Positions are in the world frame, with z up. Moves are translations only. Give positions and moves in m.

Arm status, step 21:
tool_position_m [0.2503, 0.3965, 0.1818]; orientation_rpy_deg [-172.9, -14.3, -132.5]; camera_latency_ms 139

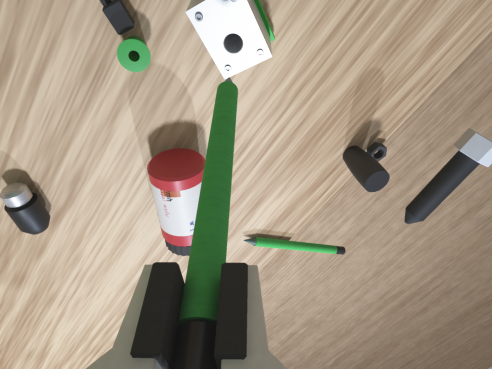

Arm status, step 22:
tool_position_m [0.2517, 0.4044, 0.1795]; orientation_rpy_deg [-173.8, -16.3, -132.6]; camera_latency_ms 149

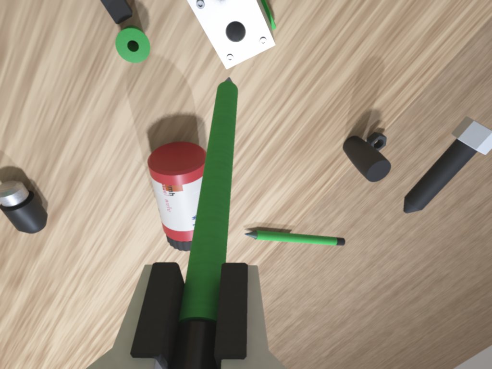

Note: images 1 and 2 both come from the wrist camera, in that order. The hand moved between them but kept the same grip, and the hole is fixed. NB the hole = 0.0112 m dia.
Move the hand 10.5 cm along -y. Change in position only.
[0.0000, -0.1050, 0.0000]
